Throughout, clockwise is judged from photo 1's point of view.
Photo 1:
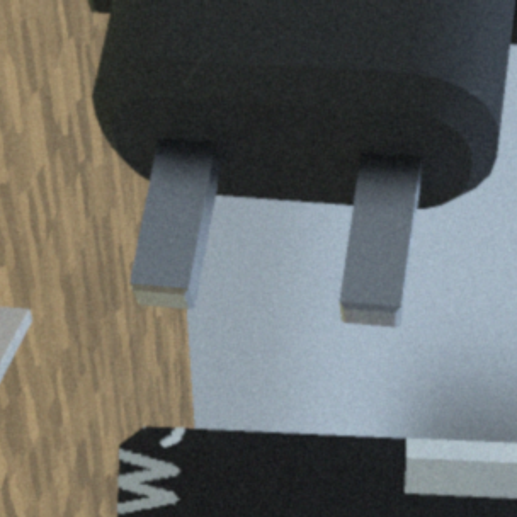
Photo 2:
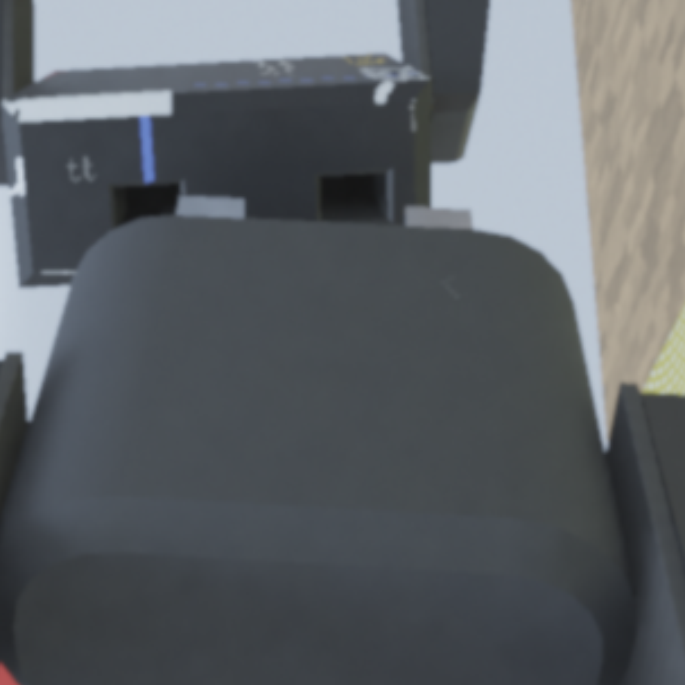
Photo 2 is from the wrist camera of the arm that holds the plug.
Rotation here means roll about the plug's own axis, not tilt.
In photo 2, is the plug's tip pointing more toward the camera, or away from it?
Away
